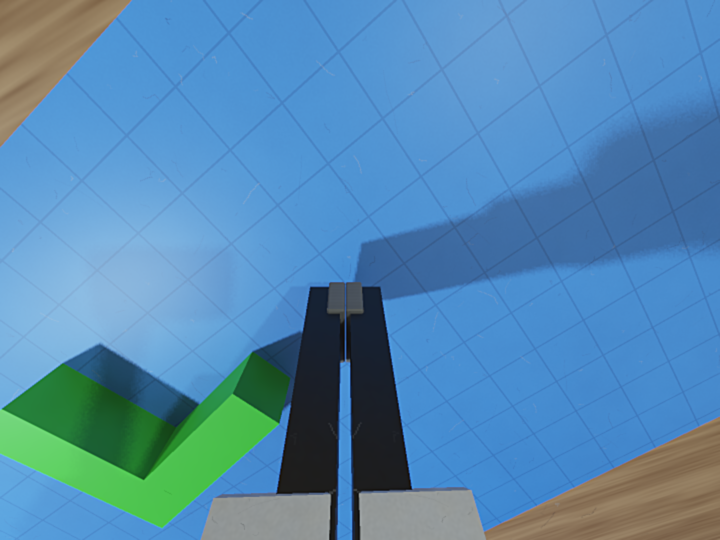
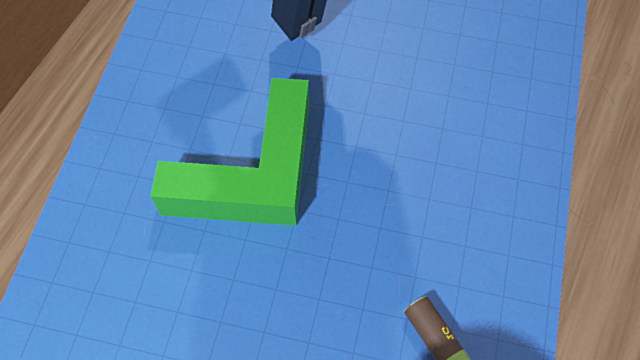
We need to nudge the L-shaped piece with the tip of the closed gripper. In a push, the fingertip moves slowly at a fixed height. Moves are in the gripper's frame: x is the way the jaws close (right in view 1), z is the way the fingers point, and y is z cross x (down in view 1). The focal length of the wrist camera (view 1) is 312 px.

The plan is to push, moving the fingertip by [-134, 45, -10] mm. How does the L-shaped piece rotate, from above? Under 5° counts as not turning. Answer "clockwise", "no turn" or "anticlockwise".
anticlockwise

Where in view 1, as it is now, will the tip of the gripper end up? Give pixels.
[21, 408]

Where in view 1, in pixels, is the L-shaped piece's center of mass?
[159, 437]

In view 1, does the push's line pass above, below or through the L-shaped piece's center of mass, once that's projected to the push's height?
Above it

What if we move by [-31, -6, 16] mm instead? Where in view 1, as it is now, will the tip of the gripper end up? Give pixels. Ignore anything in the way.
[269, 271]

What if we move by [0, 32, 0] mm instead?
[345, 364]
